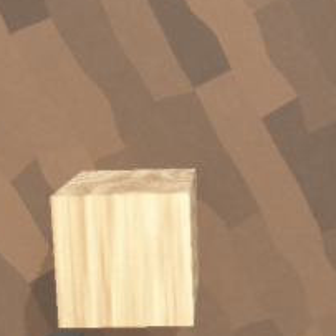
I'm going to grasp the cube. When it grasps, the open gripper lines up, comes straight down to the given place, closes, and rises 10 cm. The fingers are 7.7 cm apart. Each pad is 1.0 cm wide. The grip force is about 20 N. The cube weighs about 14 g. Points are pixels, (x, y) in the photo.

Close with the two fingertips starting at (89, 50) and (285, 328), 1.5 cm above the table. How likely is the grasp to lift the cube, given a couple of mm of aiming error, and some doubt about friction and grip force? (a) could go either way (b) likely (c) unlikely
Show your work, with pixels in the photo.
Way in: clear.
The fingers overlap it by 1.3 cm from their tips.
They meet a corner or a slope.
That's too steep for friction to hold.
Answer: c
